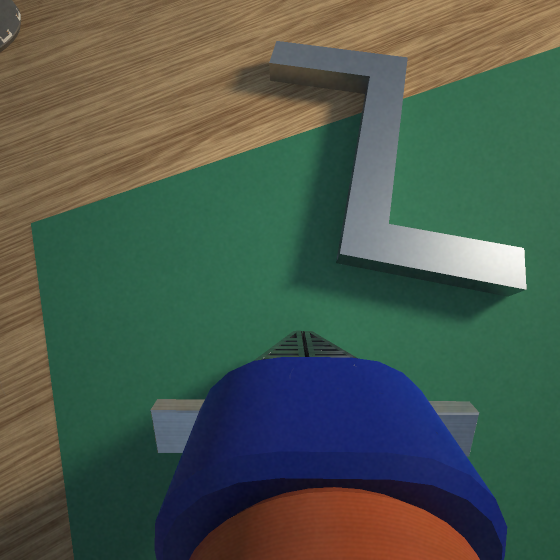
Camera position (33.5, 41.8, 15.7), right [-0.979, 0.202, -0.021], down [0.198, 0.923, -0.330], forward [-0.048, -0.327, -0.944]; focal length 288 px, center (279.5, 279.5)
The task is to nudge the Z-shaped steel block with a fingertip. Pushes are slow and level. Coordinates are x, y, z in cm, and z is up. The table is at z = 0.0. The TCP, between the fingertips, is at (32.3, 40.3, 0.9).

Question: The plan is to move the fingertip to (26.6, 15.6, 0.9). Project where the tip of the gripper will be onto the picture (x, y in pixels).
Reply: (301, 20)

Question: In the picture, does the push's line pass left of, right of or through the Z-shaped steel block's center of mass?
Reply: Left of it

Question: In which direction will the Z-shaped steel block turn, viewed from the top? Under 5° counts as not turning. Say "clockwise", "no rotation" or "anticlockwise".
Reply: clockwise
